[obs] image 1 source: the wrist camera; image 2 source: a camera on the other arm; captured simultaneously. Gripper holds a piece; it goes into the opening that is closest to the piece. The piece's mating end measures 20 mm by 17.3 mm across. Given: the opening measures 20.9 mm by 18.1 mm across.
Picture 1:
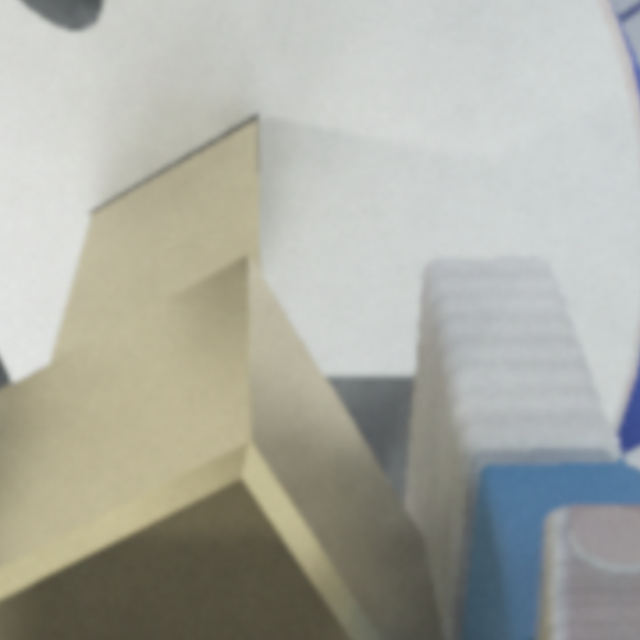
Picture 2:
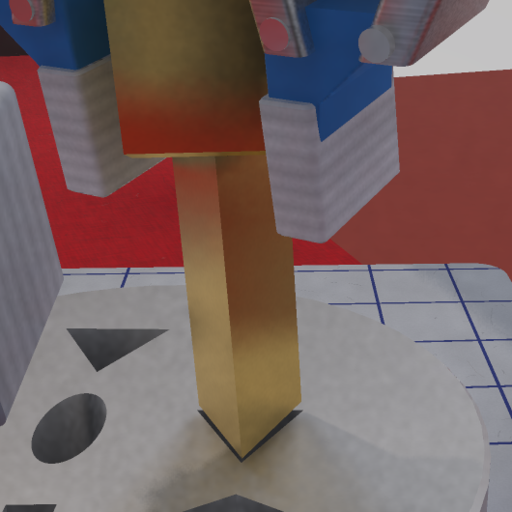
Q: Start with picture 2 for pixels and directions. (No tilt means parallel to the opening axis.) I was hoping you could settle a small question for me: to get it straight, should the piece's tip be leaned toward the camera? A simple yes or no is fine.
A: Yes
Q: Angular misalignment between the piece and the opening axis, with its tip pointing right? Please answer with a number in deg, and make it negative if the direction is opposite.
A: 3
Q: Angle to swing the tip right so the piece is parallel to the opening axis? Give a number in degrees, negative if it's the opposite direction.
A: -3
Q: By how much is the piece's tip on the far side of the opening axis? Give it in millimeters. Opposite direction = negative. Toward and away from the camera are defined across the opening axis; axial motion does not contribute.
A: 0.1
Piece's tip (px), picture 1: (202,213)
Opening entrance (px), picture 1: (202,212)
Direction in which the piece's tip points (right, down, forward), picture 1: [-0.02, -0.50, 0.87]
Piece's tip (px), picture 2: (247,422)
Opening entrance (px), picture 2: (247,426)
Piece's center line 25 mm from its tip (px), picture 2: (238,307)
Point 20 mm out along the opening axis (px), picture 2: (245,331)
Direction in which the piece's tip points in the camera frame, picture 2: [0.01, 0.92, 0.40]
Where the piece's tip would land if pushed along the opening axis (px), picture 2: (248,426)
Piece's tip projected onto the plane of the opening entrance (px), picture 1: (202,211)
